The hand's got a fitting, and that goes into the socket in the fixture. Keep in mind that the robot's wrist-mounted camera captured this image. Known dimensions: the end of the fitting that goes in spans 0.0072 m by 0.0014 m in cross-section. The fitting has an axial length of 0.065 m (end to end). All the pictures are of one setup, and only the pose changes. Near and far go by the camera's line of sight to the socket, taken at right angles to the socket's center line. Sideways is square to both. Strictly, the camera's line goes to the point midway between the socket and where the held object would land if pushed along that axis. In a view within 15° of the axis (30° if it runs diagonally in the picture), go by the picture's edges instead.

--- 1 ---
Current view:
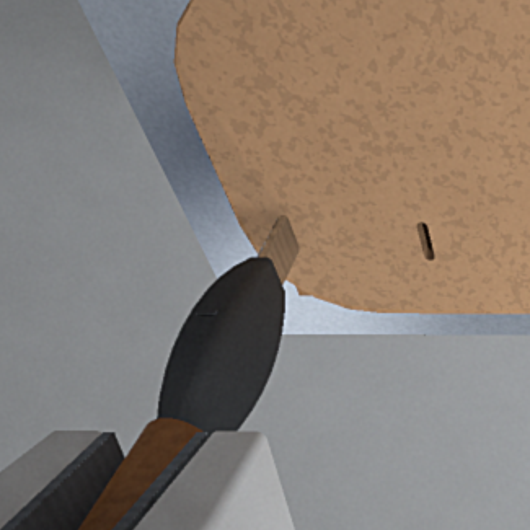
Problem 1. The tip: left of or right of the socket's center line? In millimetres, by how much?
Left, 19 mm
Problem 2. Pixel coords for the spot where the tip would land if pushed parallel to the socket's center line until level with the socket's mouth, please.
(290, 230)

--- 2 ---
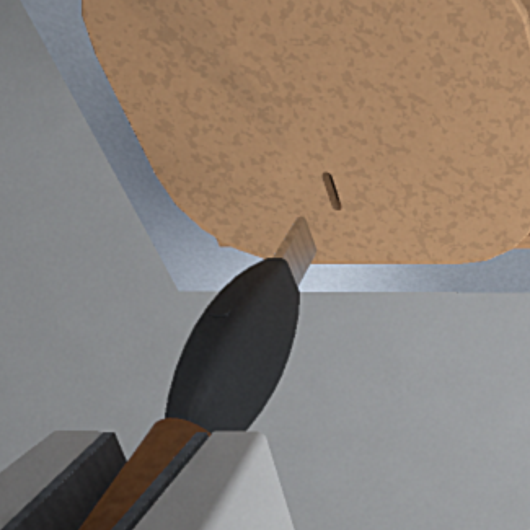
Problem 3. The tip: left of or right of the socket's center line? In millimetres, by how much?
0 mm
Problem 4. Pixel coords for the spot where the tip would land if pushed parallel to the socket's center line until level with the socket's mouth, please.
(331, 191)

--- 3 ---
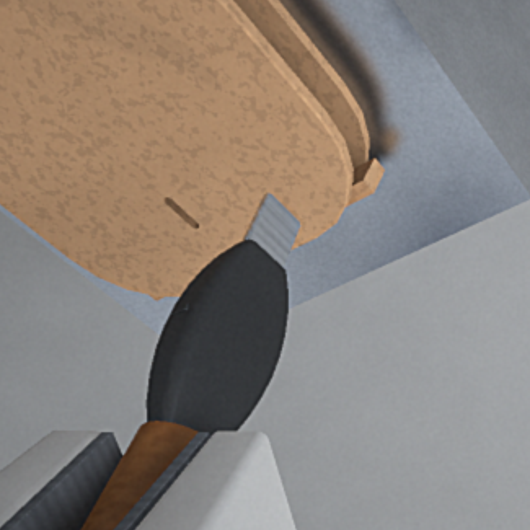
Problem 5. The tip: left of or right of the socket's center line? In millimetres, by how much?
Right, 12 mm
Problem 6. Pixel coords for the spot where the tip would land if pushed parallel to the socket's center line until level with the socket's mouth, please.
(324, 143)

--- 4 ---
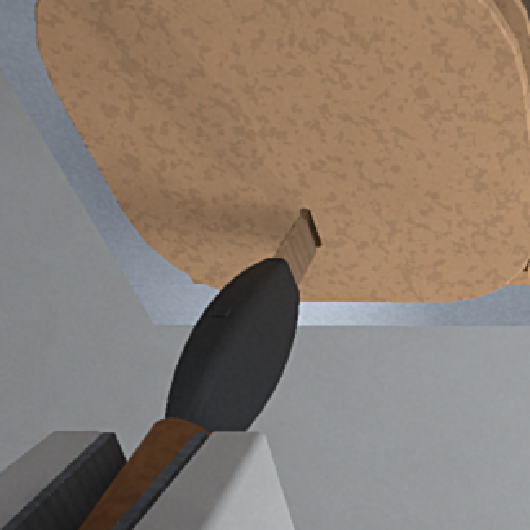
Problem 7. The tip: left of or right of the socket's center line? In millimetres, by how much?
0 mm
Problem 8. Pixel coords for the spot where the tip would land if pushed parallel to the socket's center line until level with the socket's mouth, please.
(310, 228)

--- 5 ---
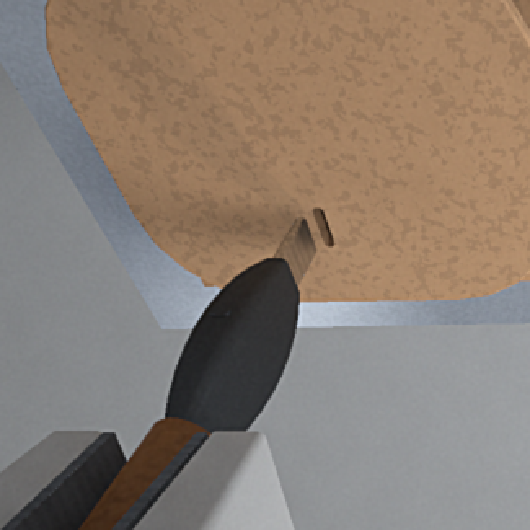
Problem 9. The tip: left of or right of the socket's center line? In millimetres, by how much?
Left, 2 mm
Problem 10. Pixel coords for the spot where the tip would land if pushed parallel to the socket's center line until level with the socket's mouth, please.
(309, 230)

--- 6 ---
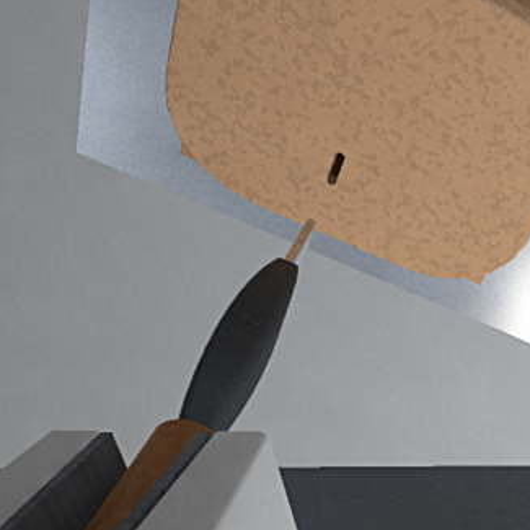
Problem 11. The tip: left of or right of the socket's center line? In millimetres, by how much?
Right, 1 mm
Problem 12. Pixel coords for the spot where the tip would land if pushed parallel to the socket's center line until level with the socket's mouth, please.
(348, 163)

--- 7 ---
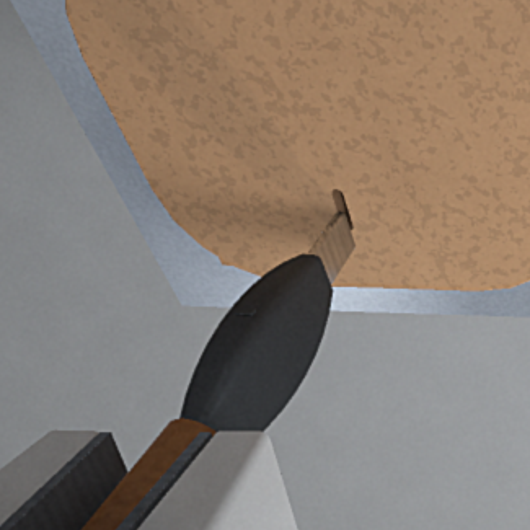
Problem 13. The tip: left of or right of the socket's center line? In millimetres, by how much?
Right, 2 mm
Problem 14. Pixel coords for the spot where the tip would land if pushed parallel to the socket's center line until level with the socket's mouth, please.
(346, 228)
